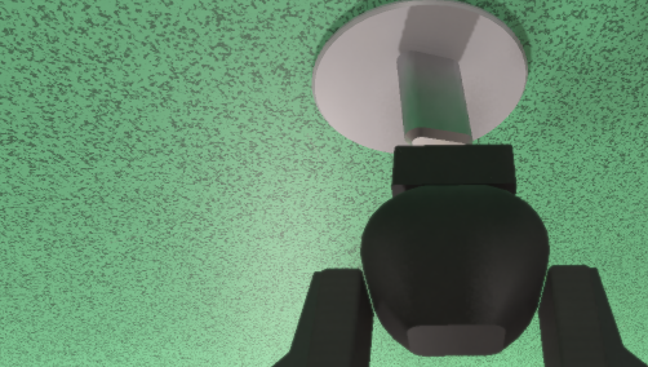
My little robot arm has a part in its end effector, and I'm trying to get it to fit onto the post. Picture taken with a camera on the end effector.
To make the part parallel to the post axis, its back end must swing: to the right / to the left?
right

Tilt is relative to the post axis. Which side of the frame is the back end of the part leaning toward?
Left

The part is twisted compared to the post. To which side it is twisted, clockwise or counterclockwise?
Counterclockwise

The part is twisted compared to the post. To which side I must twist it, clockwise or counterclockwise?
Clockwise

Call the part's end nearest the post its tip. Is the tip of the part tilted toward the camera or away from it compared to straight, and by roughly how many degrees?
Away from the camera, 8°

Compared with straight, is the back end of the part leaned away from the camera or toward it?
Toward the camera

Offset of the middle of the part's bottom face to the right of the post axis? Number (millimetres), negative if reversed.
3

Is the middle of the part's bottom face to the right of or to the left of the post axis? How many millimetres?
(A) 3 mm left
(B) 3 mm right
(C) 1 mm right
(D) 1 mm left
B

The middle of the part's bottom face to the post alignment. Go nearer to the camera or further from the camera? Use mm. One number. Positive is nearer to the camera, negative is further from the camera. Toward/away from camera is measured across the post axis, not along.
-21

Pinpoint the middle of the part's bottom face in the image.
(453, 166)

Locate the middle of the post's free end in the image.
(440, 145)

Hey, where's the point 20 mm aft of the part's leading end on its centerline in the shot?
(454, 234)

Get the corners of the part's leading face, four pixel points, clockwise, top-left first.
(393, 144), (513, 142), (508, 185), (399, 187)

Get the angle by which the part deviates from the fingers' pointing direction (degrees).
0 degrees

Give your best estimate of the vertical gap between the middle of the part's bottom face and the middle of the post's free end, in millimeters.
22 mm

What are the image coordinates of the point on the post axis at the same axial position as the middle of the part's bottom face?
(449, 209)

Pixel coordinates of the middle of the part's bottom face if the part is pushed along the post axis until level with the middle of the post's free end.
(442, 96)
